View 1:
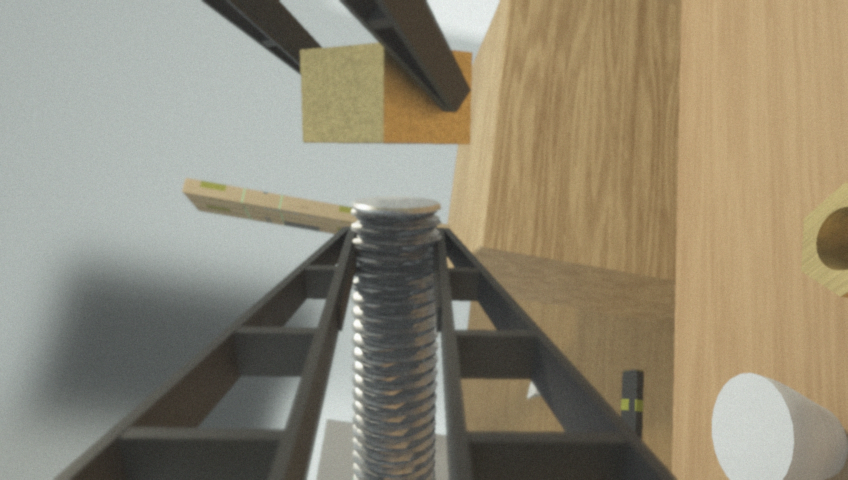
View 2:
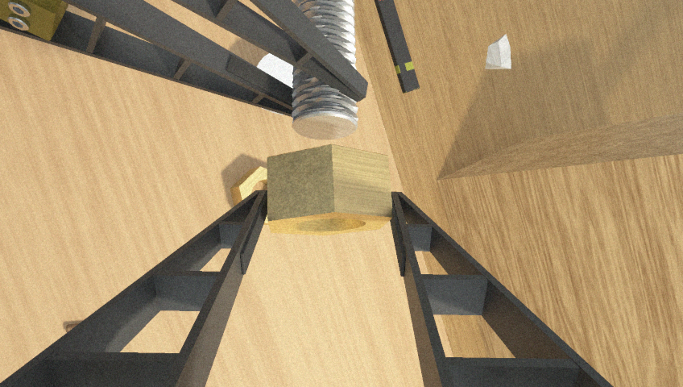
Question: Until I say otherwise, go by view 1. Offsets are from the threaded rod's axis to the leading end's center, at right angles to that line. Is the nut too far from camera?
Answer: No
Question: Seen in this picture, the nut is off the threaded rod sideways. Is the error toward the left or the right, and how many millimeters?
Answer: Toward the left, 2.0 mm
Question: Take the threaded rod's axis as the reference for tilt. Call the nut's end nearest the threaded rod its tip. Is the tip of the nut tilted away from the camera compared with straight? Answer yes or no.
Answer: no
